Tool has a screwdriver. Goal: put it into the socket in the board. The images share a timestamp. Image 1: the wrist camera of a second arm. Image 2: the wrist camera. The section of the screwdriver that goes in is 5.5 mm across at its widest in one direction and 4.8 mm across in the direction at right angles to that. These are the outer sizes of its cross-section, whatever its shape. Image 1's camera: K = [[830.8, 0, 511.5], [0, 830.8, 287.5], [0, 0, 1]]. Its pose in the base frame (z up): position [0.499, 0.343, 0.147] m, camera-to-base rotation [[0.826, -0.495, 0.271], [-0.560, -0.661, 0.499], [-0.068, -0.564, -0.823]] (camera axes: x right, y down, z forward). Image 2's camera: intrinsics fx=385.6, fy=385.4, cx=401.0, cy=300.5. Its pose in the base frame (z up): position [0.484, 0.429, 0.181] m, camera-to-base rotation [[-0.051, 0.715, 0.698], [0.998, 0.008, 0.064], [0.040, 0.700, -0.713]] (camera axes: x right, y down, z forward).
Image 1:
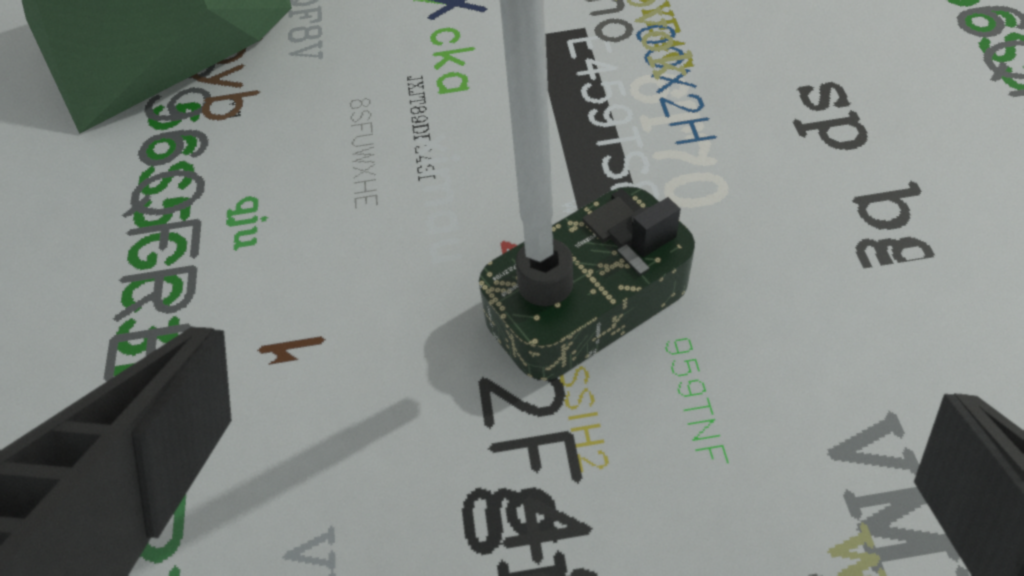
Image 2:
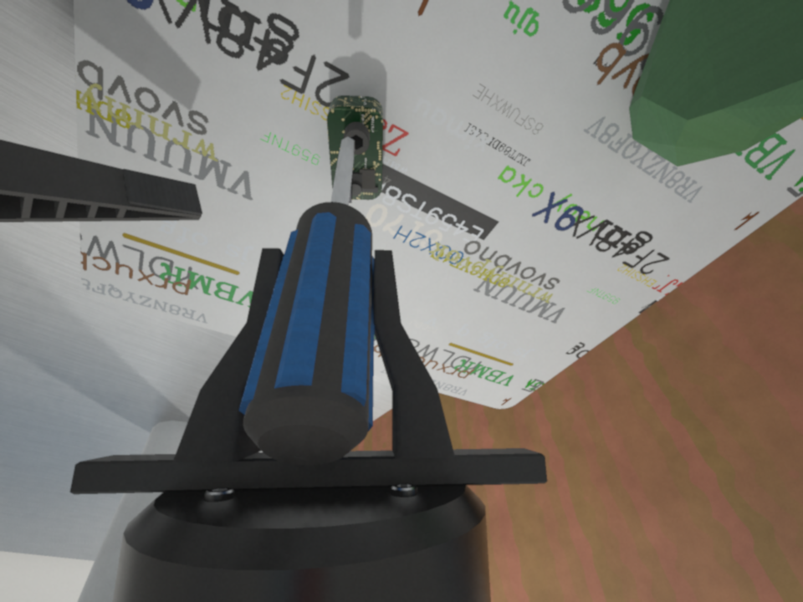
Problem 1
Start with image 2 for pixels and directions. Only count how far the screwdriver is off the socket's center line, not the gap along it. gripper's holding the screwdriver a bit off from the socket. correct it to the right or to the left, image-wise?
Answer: to the right
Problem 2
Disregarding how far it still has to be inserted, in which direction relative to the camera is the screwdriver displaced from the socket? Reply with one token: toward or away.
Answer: toward
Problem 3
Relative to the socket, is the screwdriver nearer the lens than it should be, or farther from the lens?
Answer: Nearer
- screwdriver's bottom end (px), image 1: (538, 250)
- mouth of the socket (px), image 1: (544, 259)
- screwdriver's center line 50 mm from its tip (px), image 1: (522, 13)
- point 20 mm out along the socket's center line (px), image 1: (539, 188)
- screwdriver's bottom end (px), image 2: (348, 143)
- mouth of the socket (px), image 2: (356, 142)
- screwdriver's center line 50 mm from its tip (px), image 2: (338, 211)
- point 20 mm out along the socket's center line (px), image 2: (353, 164)
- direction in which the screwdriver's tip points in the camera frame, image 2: [-0.04, -0.70, 0.71]
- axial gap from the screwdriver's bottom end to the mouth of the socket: 7.9 mm
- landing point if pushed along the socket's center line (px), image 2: (349, 135)
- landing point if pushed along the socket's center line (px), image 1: (540, 275)
